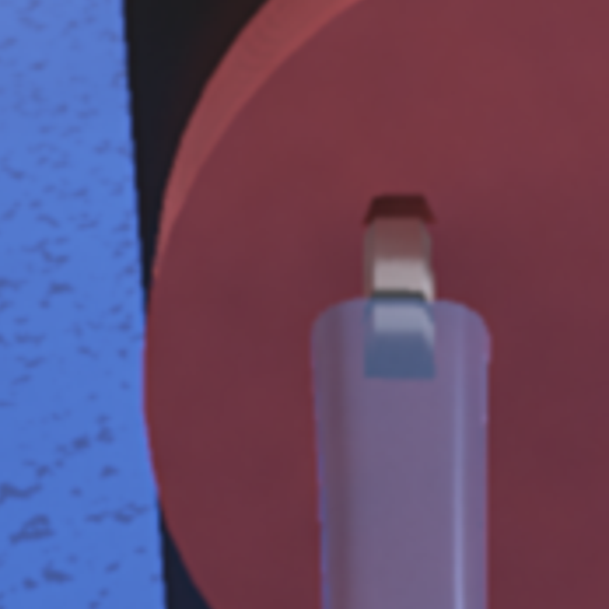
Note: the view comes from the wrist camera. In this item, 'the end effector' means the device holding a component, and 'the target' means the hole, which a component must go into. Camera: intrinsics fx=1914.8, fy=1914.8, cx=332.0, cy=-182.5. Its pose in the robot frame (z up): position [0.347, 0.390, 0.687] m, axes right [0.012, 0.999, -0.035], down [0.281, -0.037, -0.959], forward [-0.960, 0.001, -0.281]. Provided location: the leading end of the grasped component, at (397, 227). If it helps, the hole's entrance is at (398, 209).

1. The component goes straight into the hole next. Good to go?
No. Swing the component's tail end 3.0° to the right and 16.7° nearer to the camera, pivoting on its tip. Roll it 2.7° anticlockwise, as seen from its tail end. Then slide it straight in.
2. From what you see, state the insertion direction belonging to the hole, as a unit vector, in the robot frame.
[-1.00, 0.00, 0.00]
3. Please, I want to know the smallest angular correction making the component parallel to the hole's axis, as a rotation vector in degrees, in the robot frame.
[0, -17, 2]
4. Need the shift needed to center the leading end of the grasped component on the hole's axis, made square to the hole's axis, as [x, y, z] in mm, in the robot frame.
[0.0, 0.3, 0.2]
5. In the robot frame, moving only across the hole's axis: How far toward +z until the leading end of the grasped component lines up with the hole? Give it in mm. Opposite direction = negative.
0.2
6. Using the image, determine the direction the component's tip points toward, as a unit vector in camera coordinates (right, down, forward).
[0.02, -0.55, 0.84]
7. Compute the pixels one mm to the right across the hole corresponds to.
11.4
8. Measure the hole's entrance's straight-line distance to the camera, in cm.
17.1 cm
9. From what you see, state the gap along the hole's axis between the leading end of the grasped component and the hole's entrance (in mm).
2.9 mm
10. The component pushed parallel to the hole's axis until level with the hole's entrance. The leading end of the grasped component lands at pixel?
(395, 211)
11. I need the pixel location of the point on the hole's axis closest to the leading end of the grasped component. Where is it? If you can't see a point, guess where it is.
(400, 225)
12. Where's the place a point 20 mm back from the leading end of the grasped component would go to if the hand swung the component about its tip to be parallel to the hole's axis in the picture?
(408, 355)
